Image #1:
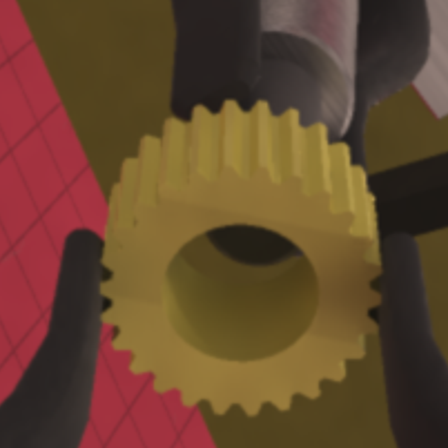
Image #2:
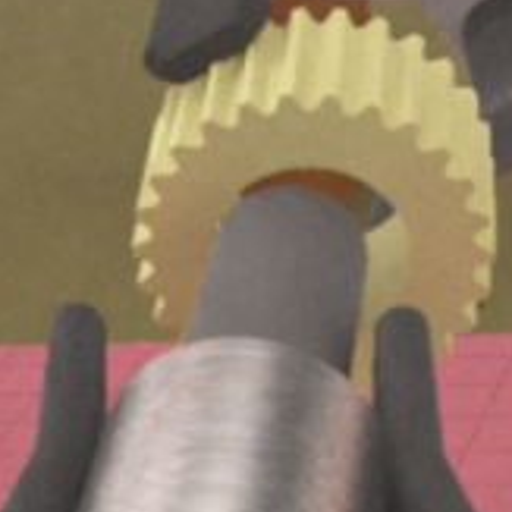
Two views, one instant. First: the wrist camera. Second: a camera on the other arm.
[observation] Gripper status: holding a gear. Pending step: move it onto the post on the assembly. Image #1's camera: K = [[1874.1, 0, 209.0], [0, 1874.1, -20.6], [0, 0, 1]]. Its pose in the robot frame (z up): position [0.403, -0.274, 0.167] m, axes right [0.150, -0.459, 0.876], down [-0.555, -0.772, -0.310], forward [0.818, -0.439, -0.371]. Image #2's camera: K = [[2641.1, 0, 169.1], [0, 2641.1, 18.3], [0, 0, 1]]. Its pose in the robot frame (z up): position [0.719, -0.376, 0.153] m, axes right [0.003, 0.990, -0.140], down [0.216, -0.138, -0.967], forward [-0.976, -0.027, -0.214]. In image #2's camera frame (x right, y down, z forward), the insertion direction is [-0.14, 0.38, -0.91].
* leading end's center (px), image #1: (241, 220)
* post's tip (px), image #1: (256, 221)
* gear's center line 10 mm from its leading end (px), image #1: (240, 273)
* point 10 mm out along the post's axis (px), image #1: (249, 274)
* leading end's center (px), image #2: (311, 254)
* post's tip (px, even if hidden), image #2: (292, 249)
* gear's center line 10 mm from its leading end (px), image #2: (319, 185)
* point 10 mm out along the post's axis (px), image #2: (305, 187)
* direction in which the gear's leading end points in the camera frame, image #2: [-0.11, 0.44, -0.89]
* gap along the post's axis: 1 mm
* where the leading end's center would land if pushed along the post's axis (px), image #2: (310, 261)
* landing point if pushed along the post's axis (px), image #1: (242, 215)

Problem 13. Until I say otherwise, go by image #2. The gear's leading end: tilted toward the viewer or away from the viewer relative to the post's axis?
away

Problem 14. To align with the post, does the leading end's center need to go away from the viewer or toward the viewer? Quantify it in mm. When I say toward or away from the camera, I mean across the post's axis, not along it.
toward, 1 mm

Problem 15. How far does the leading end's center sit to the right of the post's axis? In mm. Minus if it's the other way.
1

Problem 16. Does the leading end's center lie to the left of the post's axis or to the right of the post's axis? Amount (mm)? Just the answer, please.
right, 1 mm
